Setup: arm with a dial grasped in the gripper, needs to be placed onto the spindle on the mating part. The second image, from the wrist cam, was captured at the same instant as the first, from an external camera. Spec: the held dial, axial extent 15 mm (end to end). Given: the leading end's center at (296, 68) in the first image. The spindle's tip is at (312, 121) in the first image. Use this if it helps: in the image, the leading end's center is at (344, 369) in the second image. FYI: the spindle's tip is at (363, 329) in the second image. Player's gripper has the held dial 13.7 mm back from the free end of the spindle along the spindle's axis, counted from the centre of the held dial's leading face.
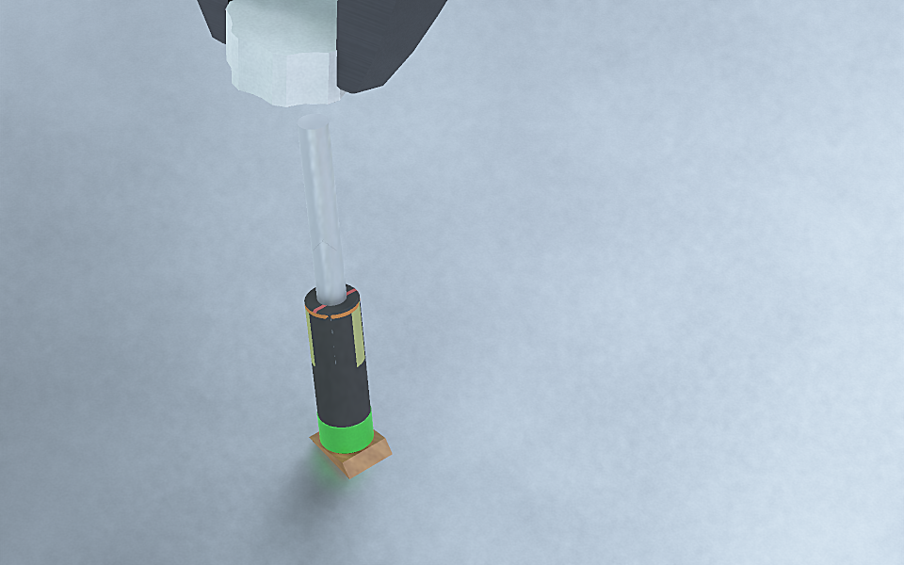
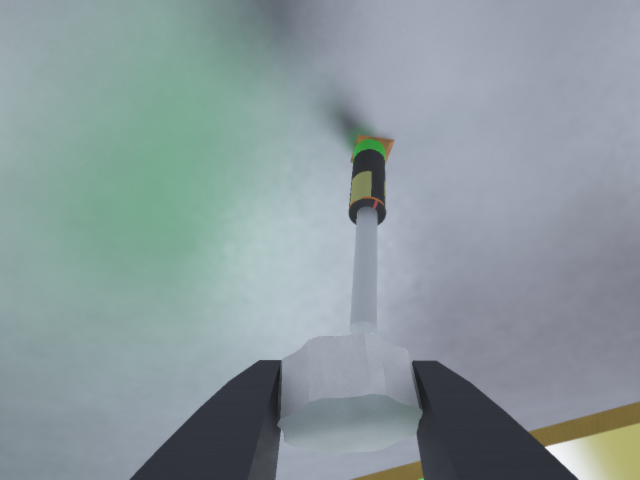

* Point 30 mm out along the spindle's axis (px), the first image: (301, 14)
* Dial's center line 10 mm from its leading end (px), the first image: (296, 34)
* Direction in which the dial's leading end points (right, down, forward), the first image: [-0.07, 0.76, 0.65]
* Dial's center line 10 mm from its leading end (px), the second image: (348, 406)
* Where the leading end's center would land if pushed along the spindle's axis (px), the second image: (347, 326)
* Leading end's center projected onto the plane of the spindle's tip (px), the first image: (301, 115)
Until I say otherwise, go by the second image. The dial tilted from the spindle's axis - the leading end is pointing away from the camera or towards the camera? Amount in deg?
0.4 degrees towards
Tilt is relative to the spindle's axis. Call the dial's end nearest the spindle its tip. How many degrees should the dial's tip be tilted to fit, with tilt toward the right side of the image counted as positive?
8.8°
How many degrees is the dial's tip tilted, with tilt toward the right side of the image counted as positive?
-8.8°
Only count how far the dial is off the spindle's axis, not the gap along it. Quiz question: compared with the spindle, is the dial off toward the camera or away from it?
Toward it
